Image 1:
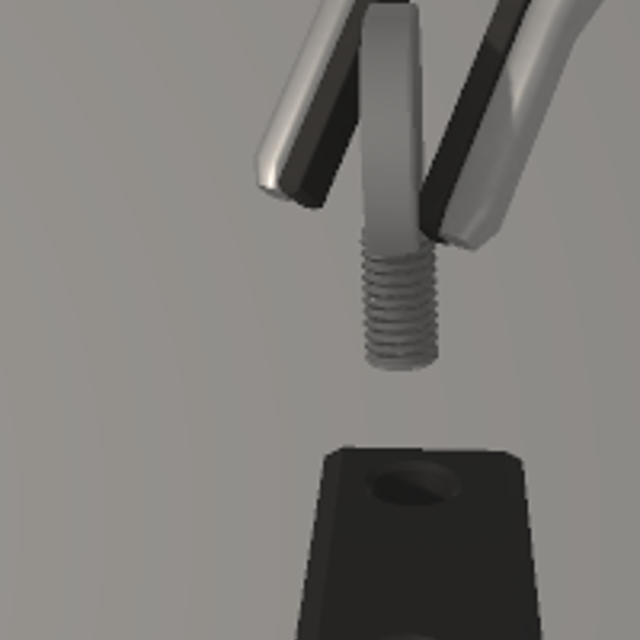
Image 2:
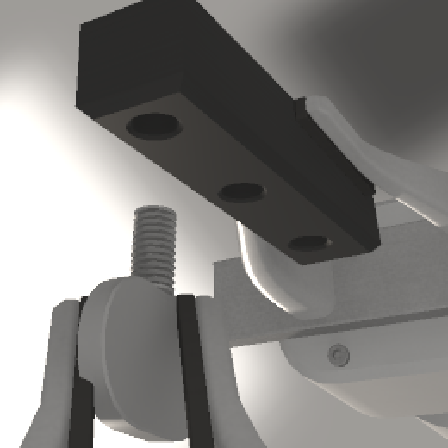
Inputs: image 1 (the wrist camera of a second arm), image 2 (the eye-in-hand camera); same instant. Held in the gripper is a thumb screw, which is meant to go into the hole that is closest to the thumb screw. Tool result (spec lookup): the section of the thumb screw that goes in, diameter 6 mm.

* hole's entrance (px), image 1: (412, 482)
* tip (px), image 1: (401, 358)
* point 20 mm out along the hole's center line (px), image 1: (417, 256)
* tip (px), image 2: (155, 213)
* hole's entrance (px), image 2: (154, 127)
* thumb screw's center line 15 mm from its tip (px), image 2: (149, 326)
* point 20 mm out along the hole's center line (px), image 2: (155, 265)
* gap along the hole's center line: 12.0 mm
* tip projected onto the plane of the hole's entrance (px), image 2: (155, 134)
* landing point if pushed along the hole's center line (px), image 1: (399, 492)
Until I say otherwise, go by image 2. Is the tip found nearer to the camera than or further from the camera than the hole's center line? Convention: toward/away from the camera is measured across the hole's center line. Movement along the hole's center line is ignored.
further
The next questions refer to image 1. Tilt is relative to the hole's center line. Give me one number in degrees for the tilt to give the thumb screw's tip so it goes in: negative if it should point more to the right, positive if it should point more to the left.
+3°
